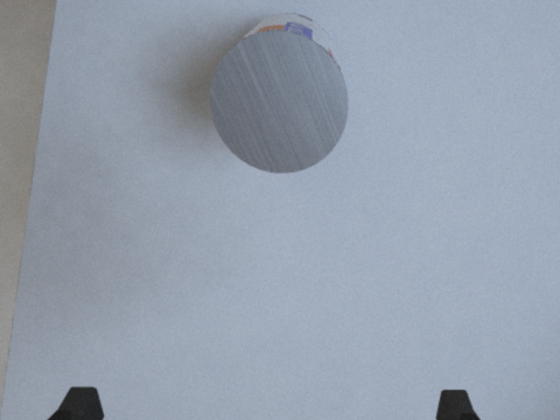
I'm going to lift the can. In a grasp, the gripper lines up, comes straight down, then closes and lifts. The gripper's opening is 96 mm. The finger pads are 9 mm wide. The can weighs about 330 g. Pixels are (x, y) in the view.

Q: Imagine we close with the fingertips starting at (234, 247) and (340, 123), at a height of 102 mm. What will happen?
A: A finger hits the can on the way in.
